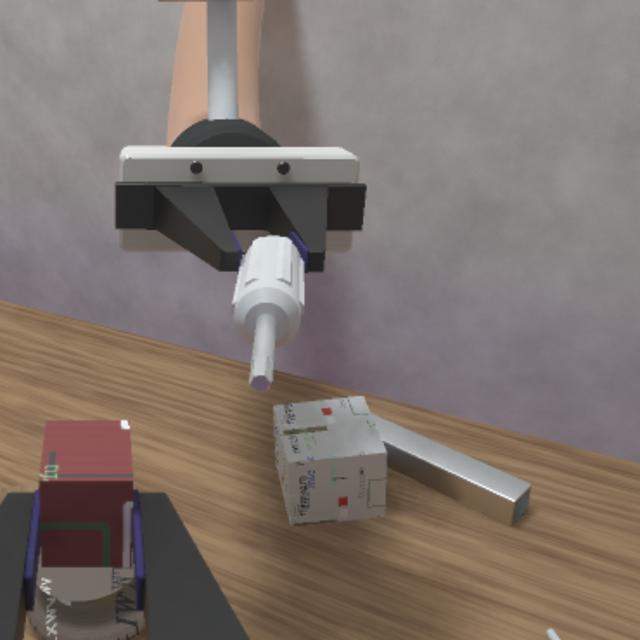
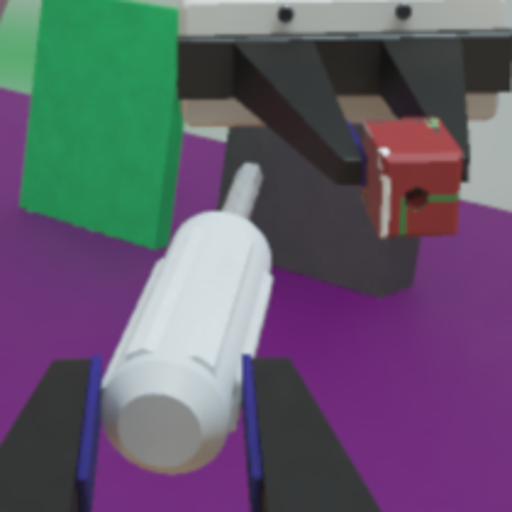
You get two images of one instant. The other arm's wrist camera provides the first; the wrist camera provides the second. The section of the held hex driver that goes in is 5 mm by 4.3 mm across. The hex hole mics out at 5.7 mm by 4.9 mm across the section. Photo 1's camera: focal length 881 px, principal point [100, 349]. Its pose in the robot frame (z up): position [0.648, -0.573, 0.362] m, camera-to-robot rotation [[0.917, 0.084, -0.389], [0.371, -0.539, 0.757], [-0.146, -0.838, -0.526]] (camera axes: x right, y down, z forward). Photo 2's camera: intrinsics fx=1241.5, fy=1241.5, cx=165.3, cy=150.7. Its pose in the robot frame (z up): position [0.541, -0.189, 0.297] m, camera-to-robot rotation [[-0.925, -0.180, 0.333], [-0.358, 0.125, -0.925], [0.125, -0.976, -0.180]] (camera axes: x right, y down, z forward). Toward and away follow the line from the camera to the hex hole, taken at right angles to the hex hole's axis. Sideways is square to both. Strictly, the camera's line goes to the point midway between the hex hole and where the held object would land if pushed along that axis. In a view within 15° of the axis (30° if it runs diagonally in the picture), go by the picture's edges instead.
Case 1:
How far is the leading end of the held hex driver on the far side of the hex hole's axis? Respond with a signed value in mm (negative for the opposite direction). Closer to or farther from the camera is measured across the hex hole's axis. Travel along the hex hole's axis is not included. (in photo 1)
-4.3
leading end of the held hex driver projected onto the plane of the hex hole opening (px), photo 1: [270, 409]
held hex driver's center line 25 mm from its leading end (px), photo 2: [232, 223]
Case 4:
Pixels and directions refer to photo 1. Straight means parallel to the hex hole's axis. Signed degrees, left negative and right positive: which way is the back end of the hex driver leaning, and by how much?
+12°
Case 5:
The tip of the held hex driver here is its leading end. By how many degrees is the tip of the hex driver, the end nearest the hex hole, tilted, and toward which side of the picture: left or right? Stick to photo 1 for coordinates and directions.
12° to the left
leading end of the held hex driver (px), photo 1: [260, 383]
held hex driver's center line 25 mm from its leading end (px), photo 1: [264, 340]
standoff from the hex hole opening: 12.5 mm
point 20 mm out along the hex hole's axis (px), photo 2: [437, 236]
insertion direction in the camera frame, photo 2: [-0.02, -0.34, 0.94]
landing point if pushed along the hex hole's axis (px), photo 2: [245, 152]
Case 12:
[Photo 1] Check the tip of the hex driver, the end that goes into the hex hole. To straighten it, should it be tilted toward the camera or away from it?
Away from it
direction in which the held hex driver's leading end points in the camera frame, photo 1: [-0.21, 0.38, -0.90]
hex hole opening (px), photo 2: [416, 198]
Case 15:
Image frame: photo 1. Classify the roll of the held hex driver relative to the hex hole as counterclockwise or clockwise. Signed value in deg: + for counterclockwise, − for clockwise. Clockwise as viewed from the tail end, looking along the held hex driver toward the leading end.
18
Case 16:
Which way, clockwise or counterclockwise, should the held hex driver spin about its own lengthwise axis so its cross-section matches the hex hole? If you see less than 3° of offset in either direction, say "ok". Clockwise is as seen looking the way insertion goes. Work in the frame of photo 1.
clockwise
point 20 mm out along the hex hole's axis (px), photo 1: [93, 414]
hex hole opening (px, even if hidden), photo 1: [92, 458]
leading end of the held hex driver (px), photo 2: [250, 173]
